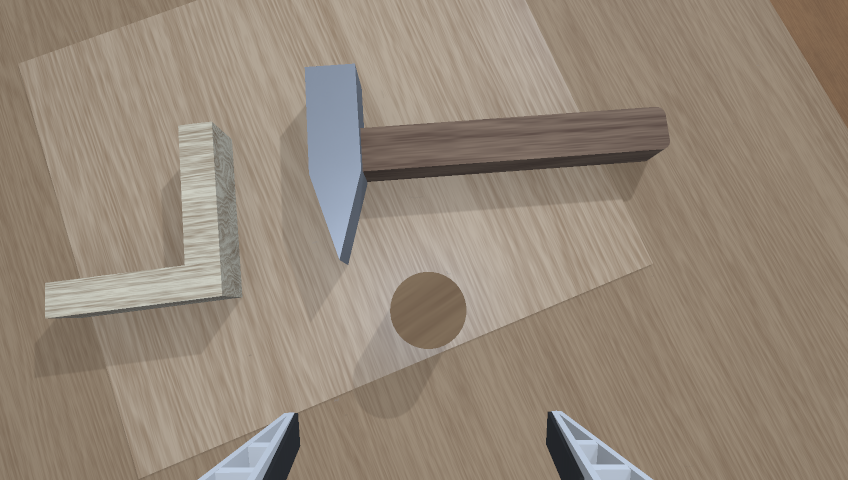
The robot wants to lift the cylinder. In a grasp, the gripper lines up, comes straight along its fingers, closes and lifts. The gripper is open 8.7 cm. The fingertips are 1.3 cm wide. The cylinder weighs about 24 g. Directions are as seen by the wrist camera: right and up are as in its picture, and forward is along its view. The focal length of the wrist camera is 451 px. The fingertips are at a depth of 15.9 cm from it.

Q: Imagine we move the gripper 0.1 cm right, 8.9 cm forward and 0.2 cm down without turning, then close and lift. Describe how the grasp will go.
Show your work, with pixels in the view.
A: Open fingertips: (346, 364) and (505, 363)
Their height above the table: 1.2 cm
Way in: clear.
Between the pads: nothing. They close 0.4 cm to the side of it.
Answer: The fingers miss it, and close on air.
